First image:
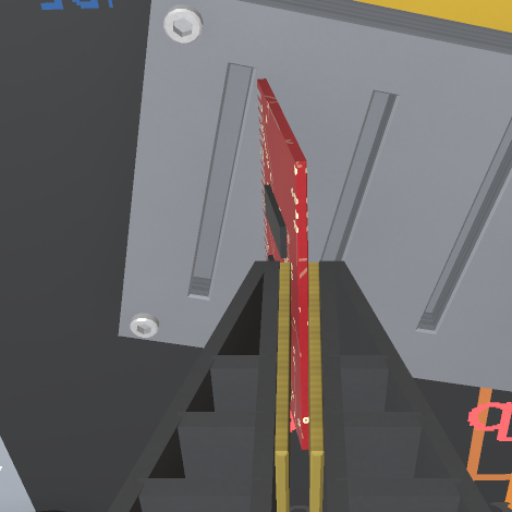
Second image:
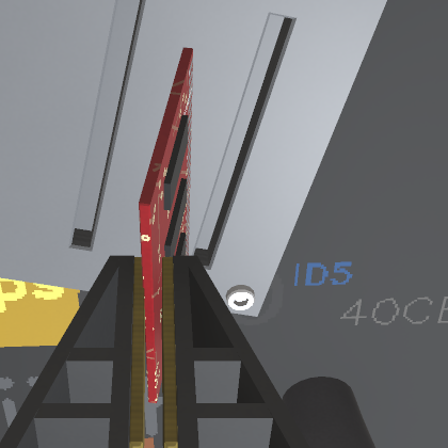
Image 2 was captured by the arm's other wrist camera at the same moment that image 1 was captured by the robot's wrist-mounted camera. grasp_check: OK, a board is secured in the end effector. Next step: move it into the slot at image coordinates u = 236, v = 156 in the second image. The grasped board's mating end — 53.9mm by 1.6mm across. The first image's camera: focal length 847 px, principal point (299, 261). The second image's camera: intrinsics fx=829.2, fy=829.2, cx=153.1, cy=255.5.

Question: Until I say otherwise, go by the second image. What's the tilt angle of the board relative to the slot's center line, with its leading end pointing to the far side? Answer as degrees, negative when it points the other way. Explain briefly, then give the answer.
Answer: Leading end at (186, 168)
30 mm back along its center line: (153, 299)
If it were straight, that would be at (193, 278)
The difference has a component of 22.5 px to the far side
At about 4.68 px/mm, that's 22.5 / 4.68 = 4.8 mm
Its tail end leans asin(4.8 / 30) = 9° that way, so its leading end points to the near side
Answer: -9
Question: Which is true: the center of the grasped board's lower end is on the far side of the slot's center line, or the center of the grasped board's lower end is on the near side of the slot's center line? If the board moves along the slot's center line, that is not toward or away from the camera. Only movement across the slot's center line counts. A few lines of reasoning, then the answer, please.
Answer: The second image: leading end at (186, 168), slot at (236, 156)
The first image: leading end at (267, 217), slot at (218, 195)
Let g be the gap along the axis, d the offset away from the second image's camera, and s the offset to the right in the second image
s ≈ -9.4 mm
In the second image it looks 0.8 mm out along the axis: 0.56 g + 0.83 d + 0.04 s = 0.8
In the first image it looks 2.8 mm out along the axis: 0.63 g - 0.75 d + 0.22 s = 2.8
Solving: g = 5.2 mm, d = -2.1 mm
Answer: near side
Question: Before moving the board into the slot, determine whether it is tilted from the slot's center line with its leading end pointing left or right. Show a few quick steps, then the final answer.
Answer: Leading end at (186, 168)
30 mm back along its center line: (153, 299)
If it were straight, that would be at (193, 278)
The difference has a component of 42.8 px left
At about 6.33 px/mm, that's 42.8 / 6.33 = 6.8 mm
Its tail end leans asin(6.8 / 30) = 13° that way, so its leading end points right
Answer: right
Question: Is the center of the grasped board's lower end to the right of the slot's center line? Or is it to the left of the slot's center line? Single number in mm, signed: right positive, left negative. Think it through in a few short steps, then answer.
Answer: Leading end at (186, 168), slot at (236, 156)
Gap along the axis ≈ 5.3 mm
Pushed straight in, it lands at (185, 152)
Its miss has a component of 50.2 px left
Scale that way ≈ 5.34 px/mm
Offset = 50.2 / 5.34 = 9.4 mm
Answer: -9.4
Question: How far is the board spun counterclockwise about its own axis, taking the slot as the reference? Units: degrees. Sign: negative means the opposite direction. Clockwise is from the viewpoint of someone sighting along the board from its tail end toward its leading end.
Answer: 12
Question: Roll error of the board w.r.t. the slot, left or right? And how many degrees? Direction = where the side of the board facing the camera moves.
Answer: left, 12 deg
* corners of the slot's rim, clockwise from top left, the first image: (230, 65), (253, 69), (208, 298), (189, 295)
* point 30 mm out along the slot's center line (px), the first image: (204, 309)
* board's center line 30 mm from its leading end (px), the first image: (299, 307)
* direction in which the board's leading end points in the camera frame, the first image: [-0.20, -0.52, 0.83]
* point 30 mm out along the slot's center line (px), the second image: (251, 260)
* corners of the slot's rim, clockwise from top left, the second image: (270, 15), (293, 20), (208, 267), (190, 265)
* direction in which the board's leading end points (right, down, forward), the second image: [0.20, -0.77, 0.61]
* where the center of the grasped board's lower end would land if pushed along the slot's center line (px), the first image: (268, 199)
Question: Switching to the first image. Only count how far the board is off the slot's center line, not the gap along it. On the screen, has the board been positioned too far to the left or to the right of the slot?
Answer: It has been positioned too far to the right.
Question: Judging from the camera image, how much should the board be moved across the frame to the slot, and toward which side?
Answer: 9.6 mm toward the left
